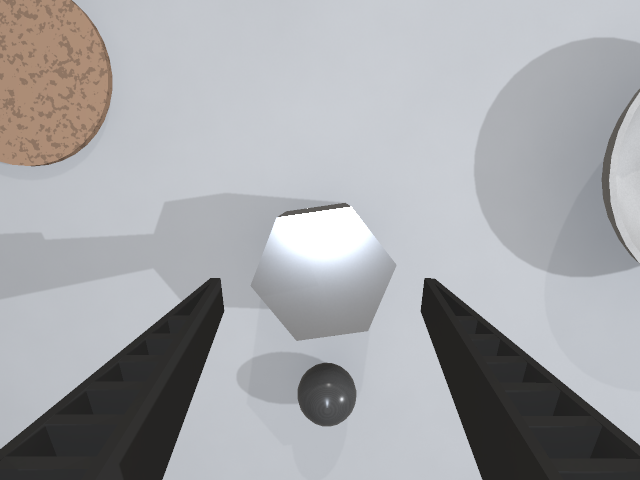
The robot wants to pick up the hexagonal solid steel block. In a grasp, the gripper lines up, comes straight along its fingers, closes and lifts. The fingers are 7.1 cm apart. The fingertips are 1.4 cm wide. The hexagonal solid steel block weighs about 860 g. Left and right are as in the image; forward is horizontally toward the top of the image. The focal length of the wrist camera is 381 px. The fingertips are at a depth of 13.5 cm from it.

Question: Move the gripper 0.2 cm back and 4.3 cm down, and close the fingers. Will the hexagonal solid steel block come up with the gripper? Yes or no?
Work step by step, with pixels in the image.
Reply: Open fingertips: (246, 273) and (398, 273)
Their height above the table: 2.7 cm
Way in: clear.
The fingers overlap it by 1.7 cm from their tips.
Width at the pads: 6.2 cm
Once gripped, the pads press on it about 10° from head-on.
Weight: about 860 g
Center of mass: (323, 265)
The pads can hold that.
Answer: Yes

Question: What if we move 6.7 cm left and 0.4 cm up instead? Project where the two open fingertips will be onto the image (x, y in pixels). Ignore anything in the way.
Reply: (25, 297) and (230, 297)

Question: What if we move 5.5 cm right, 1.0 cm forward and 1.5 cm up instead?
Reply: (384, 277) and (612, 277)

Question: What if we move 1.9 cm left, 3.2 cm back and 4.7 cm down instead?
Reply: (211, 332) and (356, 332)
